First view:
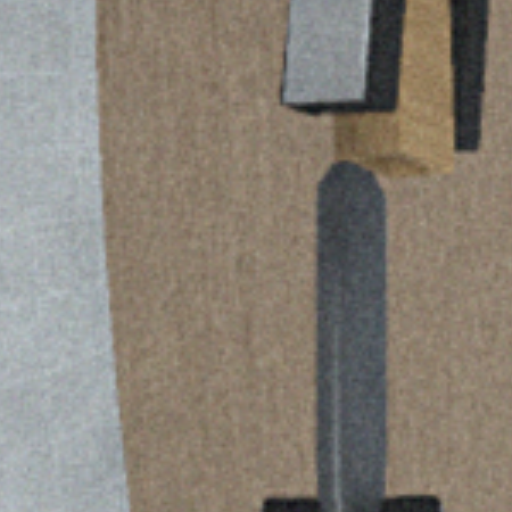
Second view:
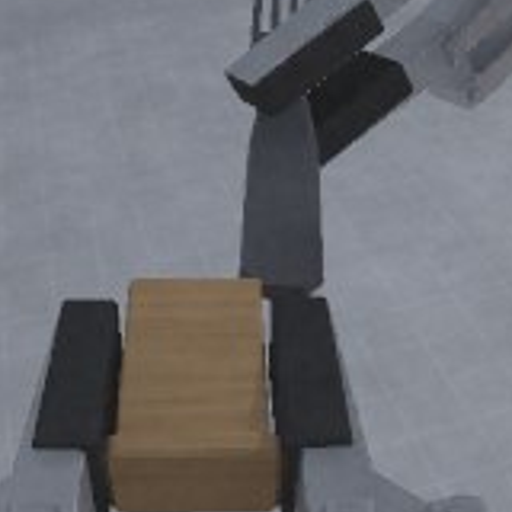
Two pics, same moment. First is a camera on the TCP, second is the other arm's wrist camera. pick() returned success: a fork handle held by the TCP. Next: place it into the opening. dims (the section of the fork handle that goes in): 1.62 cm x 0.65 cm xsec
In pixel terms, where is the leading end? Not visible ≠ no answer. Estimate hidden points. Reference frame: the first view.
[352, 168]
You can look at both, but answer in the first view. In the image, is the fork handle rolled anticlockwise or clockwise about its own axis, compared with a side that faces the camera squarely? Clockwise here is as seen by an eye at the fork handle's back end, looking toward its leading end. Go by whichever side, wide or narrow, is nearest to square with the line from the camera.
Anticlockwise
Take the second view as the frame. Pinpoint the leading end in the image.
[281, 293]
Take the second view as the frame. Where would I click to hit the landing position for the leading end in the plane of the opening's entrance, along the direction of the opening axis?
[282, 304]
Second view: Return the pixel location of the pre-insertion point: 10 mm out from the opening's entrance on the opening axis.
[195, 269]
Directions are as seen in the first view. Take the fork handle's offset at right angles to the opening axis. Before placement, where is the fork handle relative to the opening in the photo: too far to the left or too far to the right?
It's too far to the left.
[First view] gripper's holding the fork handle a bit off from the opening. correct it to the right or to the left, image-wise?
to the right
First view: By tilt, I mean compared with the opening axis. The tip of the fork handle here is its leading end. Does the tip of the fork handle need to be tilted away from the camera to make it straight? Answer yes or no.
no
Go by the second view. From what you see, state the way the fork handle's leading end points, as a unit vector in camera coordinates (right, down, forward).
[-0.04, 0.58, -0.81]
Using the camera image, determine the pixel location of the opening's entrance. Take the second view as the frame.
[195, 305]
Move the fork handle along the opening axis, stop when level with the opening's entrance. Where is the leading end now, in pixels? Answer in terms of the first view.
[352, 150]
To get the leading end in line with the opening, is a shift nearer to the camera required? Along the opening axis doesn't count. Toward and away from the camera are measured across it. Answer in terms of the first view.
No
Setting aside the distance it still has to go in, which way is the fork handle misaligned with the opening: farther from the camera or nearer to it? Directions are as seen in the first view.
Nearer
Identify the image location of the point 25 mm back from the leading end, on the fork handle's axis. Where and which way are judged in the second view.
[282, 210]
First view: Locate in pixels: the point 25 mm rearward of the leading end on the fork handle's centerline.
[352, 317]
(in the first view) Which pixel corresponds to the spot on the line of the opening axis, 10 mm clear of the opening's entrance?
[397, 220]
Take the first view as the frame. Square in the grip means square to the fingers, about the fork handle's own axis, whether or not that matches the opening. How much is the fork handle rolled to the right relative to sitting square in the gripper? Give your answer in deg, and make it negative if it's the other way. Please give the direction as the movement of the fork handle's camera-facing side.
-30.3
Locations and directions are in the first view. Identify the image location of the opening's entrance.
[396, 166]
